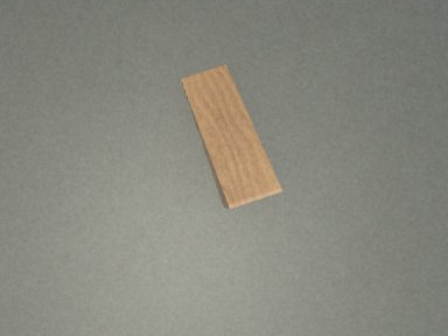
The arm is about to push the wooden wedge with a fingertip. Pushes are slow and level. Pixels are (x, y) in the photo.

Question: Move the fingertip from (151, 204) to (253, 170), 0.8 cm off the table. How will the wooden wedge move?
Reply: It slides, and turns counterclockwise by about 35° (seen from above).
